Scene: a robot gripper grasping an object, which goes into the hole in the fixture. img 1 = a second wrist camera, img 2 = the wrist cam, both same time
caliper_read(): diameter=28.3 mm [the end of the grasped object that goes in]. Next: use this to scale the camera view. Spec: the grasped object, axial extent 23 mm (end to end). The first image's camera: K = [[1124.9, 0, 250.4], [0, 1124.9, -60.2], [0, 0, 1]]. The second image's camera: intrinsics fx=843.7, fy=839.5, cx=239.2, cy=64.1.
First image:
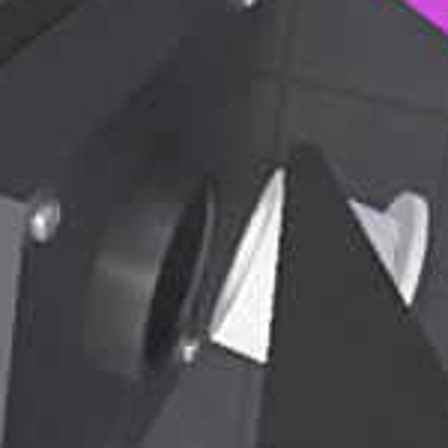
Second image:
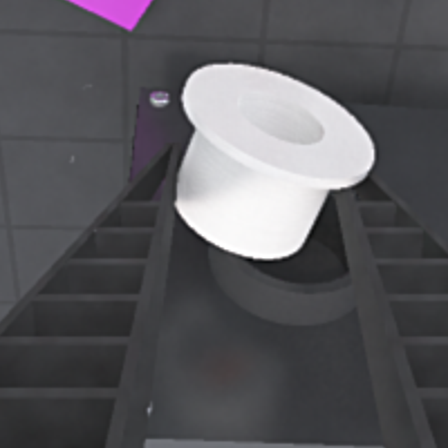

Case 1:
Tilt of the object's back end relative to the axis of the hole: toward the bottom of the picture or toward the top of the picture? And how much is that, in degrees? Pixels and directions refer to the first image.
5.7° down
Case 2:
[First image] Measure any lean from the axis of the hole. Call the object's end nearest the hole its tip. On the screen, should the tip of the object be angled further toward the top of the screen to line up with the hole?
No
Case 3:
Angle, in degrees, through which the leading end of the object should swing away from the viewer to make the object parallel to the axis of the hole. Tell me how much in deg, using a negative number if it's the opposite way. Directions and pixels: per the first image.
+15.5
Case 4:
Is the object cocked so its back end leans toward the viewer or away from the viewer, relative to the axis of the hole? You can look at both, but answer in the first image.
Away
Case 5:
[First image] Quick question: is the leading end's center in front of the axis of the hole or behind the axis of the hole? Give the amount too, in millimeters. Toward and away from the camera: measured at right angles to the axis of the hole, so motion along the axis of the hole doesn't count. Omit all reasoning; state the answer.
14.7 mm in front
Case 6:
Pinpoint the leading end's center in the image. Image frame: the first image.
[246, 251]
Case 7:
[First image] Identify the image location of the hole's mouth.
[182, 275]
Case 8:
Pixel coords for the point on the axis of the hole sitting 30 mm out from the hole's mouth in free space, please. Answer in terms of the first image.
[349, 331]
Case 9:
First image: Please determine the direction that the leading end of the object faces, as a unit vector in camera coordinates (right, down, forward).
[-0.91, -0.41, 0.00]
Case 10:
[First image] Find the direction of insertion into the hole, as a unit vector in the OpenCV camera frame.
[-0.94, -0.24, 0.23]
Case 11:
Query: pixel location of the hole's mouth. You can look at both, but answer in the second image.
[297, 226]
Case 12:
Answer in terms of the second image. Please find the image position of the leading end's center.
[239, 209]
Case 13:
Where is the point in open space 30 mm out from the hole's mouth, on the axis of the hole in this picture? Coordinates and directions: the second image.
[321, 120]
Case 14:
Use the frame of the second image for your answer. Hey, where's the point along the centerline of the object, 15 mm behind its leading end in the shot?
[266, 149]
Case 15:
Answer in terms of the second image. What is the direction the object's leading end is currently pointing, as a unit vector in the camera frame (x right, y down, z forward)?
[-0.35, 0.85, 0.40]
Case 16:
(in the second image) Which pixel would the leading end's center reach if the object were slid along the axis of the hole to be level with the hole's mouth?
[233, 249]
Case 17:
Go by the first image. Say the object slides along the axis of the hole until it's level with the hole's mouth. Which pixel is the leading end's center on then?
[177, 229]
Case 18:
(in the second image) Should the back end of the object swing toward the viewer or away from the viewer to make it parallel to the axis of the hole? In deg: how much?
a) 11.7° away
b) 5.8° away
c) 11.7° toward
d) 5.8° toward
c
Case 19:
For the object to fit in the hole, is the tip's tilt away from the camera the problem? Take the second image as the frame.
No
